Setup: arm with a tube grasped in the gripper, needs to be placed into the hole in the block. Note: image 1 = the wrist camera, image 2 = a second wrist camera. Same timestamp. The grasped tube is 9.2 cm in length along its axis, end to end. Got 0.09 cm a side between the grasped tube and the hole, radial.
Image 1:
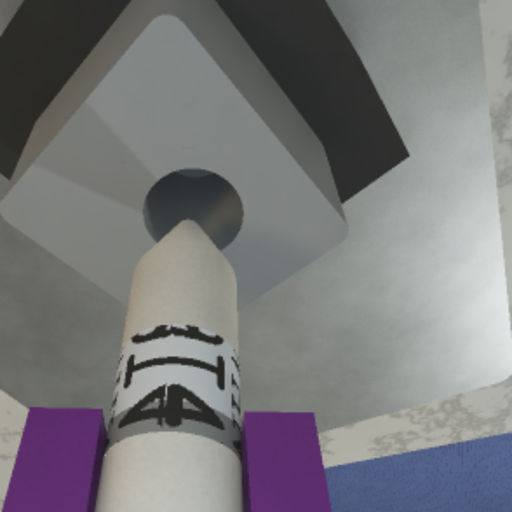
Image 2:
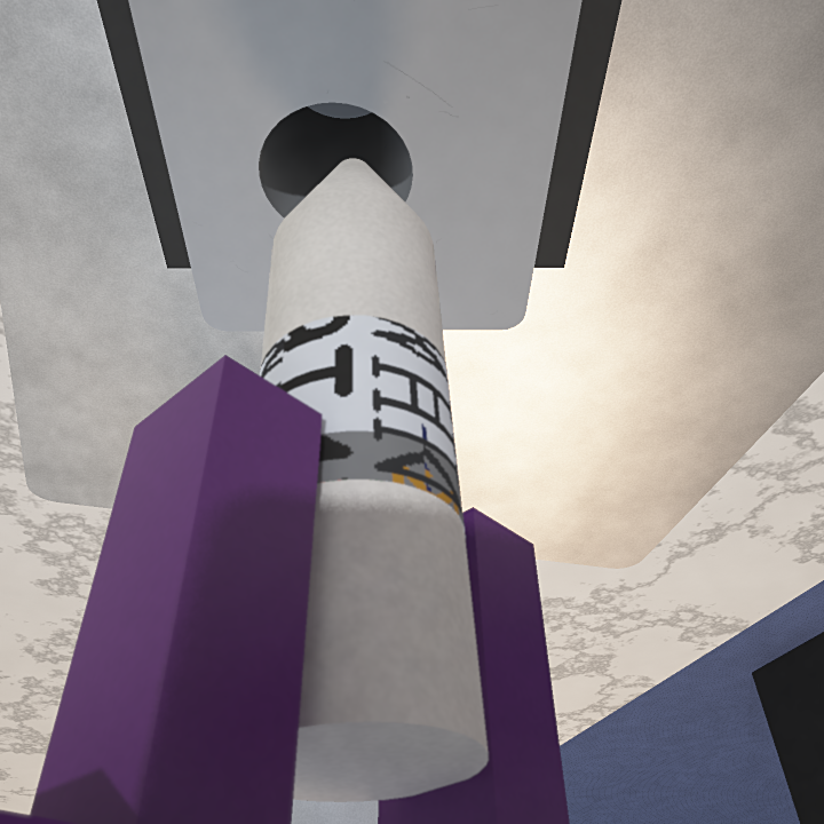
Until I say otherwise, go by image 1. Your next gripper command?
Shift the tube 1 mm right and 3 mm closer to the camera. Then guide it straight in.
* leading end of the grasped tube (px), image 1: [188, 229]
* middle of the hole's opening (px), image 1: [193, 216]
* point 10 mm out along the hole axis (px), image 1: [193, 240]
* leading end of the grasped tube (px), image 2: [353, 174]
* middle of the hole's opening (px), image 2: [336, 175]
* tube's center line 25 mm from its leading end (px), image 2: [353, 275]
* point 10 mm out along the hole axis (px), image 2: [334, 210]
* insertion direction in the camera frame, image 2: [-0.03, -0.76, 0.65]
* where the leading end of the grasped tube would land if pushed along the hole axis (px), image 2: [353, 169]
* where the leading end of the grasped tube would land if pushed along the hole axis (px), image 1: [188, 226]
